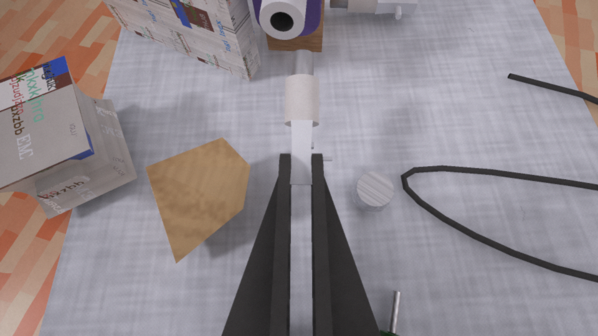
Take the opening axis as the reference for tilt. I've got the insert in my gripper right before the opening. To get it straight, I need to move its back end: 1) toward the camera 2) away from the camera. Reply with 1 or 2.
1
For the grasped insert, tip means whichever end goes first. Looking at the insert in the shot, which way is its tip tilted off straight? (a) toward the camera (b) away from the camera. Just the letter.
a
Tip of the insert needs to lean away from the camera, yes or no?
Yes
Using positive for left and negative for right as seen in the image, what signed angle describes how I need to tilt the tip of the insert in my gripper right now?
-5.4°
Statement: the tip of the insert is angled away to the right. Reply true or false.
false
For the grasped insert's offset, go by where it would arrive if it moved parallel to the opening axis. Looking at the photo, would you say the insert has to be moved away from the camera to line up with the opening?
No
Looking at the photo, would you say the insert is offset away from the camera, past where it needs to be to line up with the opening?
Yes
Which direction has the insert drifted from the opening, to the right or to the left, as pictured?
It has drifted to the right.
